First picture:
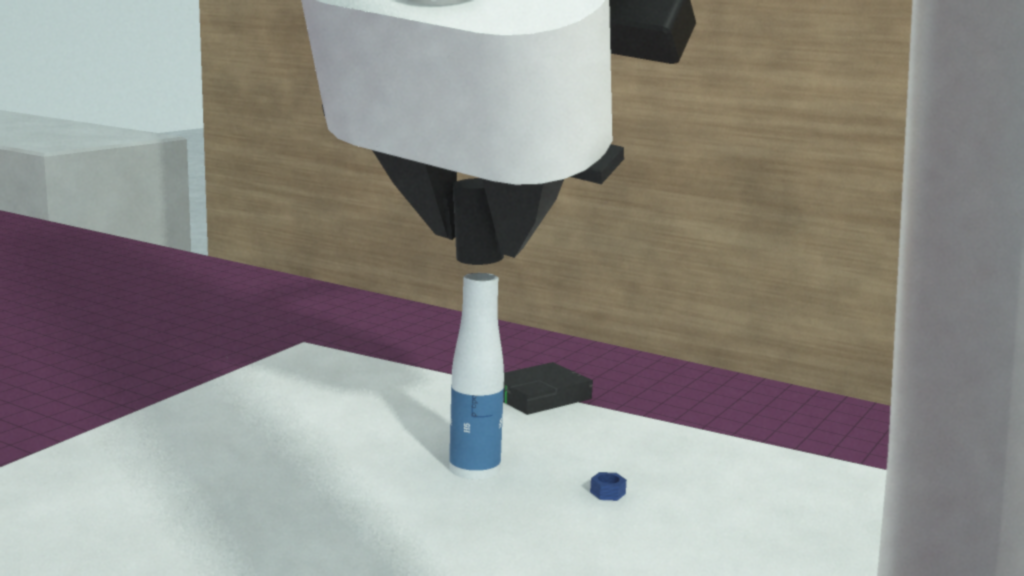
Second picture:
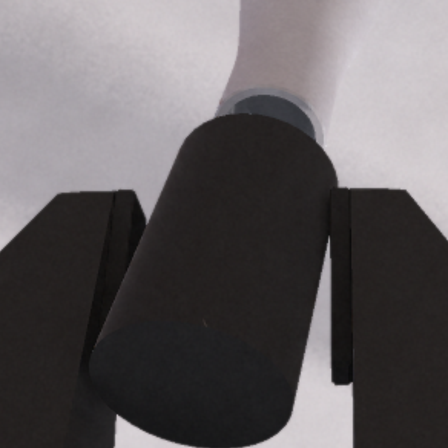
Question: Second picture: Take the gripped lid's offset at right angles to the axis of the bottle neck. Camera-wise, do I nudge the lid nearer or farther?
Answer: nearer
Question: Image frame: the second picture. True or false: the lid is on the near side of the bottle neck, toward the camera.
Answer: False
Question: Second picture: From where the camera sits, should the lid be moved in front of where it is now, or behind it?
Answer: in front
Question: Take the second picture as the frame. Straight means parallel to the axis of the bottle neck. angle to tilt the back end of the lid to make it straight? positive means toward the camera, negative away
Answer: +4°
